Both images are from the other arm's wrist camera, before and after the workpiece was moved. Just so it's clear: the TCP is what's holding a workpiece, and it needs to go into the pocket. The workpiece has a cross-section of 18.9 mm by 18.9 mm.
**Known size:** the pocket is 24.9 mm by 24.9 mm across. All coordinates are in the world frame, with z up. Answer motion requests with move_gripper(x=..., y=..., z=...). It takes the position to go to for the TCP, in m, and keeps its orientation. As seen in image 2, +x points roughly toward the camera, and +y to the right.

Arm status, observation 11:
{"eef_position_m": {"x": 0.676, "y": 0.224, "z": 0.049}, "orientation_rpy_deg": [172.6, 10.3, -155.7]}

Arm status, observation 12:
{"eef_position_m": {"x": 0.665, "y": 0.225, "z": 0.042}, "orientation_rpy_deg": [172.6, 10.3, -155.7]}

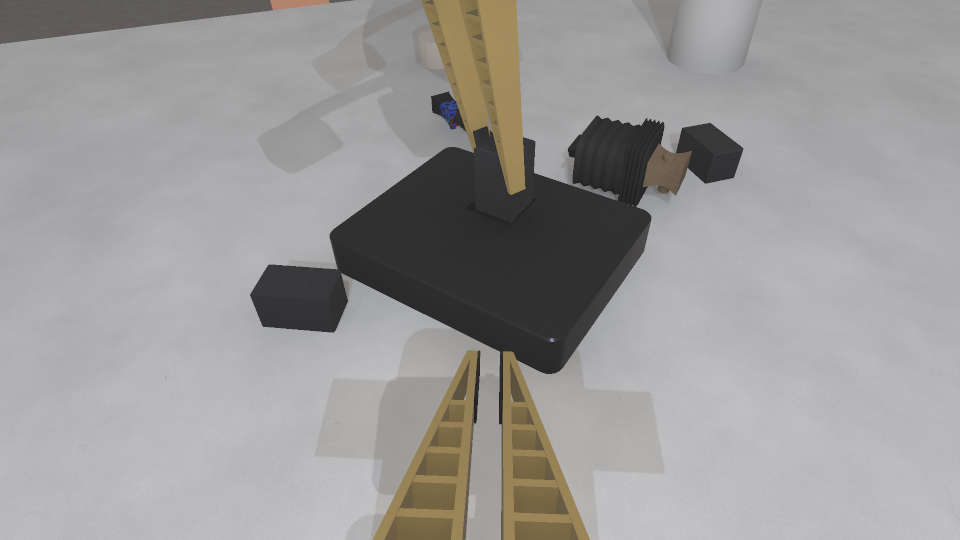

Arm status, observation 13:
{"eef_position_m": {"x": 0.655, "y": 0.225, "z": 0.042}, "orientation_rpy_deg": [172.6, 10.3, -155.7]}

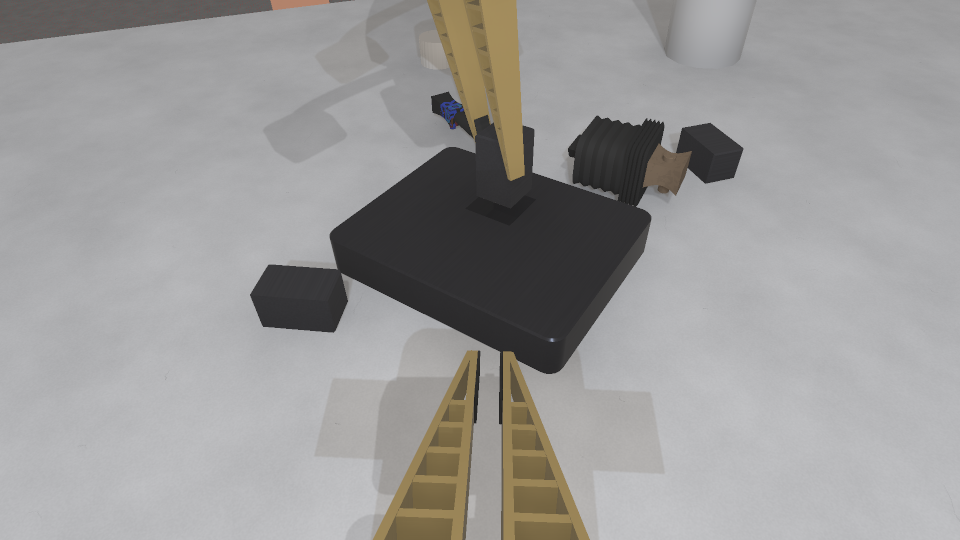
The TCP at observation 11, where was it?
{"x": 0.676, "y": 0.224, "z": 0.049}
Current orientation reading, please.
[172.6, 10.3, -155.7]
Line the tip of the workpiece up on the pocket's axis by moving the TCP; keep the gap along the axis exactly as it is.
move_gripper(x=0.657, y=0.223, z=0.042)
